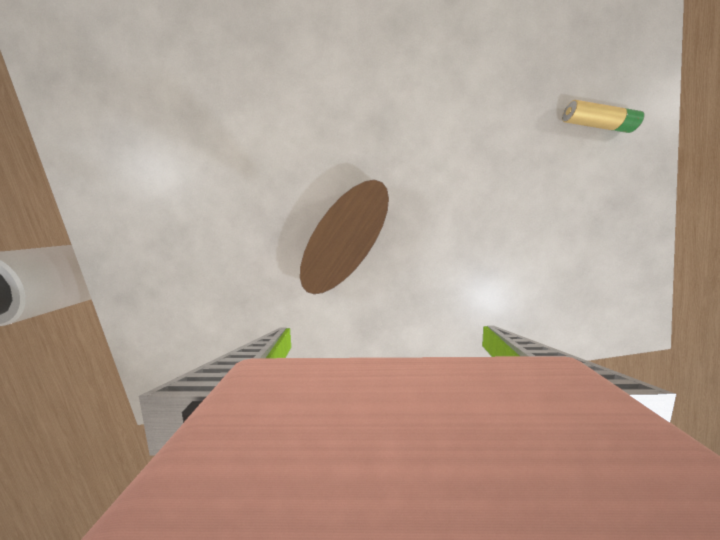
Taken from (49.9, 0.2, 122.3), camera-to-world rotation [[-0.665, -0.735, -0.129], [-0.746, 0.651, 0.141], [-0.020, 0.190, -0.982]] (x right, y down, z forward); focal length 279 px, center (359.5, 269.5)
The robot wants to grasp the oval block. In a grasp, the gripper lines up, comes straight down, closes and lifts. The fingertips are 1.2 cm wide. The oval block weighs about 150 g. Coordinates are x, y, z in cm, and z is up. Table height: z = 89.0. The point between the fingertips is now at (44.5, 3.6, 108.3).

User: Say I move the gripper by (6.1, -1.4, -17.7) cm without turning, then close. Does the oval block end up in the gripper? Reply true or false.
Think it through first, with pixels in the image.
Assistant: Open fingertips: (303, 224) and (393, 223)
Their height above the table: 1.6 cm
Way in: clear.
The fingers overlap it by 2.2 cm from their tips.
Width at the pads: 7.3 cm
Once gripped, the pads press on it about 10° from head-on.
Weight: about 150 g
Center of mass: (344, 237), 1.7 cm horizontally from the middle of where it's gripped
The pads can hold that.
Answer: true

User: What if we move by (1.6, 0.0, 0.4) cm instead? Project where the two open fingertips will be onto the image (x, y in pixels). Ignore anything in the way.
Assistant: (267, 318) and (465, 316)

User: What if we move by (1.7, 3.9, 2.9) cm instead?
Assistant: (186, 392) and (414, 391)

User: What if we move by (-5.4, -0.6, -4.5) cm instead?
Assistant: (365, 358) and (509, 357)

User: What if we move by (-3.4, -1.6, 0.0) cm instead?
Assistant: (354, 363) and (543, 362)

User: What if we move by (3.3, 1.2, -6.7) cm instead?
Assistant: (272, 279) and (406, 277)

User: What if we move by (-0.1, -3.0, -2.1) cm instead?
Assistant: (337, 292) and (509, 290)

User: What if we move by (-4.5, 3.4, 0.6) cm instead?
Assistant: (301, 436) and (486, 436)

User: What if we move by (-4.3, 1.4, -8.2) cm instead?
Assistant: (339, 341) and (459, 340)
